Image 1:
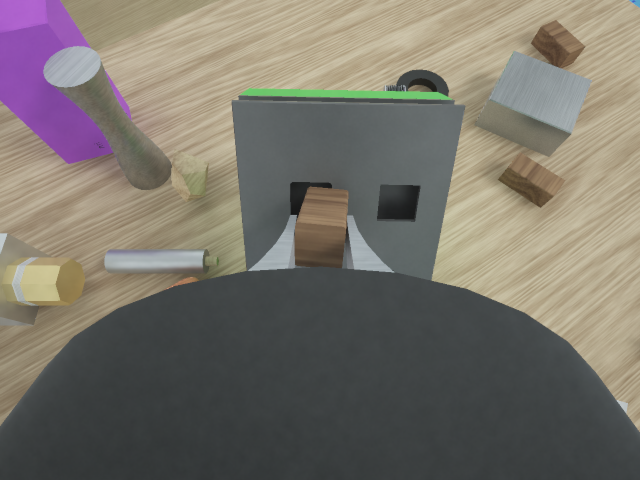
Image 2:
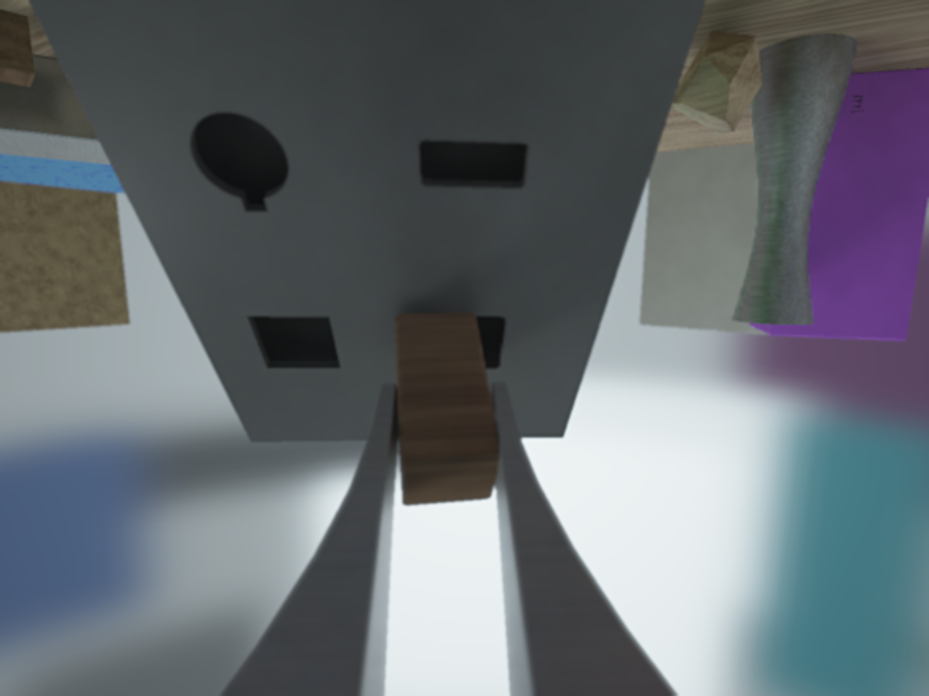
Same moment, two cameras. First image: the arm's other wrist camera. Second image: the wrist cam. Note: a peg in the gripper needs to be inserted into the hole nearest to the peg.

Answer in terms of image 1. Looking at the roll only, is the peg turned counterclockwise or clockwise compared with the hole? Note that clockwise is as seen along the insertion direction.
Clockwise
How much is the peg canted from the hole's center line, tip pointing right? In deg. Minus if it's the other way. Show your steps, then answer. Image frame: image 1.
Tip at [326, 207]
30 mm back along its center line: [319, 247]
If it were straight, that would be at [327, 247]
The difference has a component of 8.5 px left
At about 3.35 px/mm, that's 8.5 / 3.35 = 2.5 mm
Its rear end leans asin(2.5 / 30) = 5° that way, so its tip points right
Answer: 5
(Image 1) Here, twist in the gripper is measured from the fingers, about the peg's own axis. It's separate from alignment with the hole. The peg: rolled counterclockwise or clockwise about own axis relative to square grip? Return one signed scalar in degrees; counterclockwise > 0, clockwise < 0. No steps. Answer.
-3
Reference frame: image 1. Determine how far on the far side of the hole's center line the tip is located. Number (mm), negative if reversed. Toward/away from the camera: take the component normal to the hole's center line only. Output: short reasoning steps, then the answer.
Image 1: tip at [326, 207], hole at [310, 201]
Image 2: tip at [434, 341], hole at [464, 344]
Let g be the gap along the axis, d the offset away from image 1's camera, and s the offset to the right in image 1
s ≈ 5.9 mm
In image 1 it looks 1.5 mm out along the axis: 0.39 g + 0.92 d - 0.05 s = 1.5
In image 2 it looks -0.8 mm out along the axis: 0.73 g - 0.68 d - 0.05 s = -0.8
Solving: g = 0.8 mm, d = 1.6 mm
Answer: 1.6
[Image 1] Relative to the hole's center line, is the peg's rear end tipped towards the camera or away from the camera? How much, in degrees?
0 deg
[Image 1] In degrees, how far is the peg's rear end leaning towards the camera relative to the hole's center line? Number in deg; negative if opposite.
0
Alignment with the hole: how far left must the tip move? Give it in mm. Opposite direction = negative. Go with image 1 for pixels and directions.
5.9
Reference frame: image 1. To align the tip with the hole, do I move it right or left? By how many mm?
Left, 5.9 mm
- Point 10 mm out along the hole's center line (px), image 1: [310, 213]
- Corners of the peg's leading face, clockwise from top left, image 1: [307, 186], [348, 190], [345, 227], [305, 223]
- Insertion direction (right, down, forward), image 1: [0.01, -0.48, 0.88]
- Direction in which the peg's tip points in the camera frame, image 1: [0.09, -0.47, 0.88]
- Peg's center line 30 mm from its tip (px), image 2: [449, 481]
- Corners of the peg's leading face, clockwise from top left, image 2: [394, 313], [476, 312], [469, 365], [395, 367]
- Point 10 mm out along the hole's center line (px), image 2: [466, 383]
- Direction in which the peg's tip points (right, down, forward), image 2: [-0.13, -0.75, 0.64]
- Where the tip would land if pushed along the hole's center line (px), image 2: [434, 338]
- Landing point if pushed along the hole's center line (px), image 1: [326, 206]
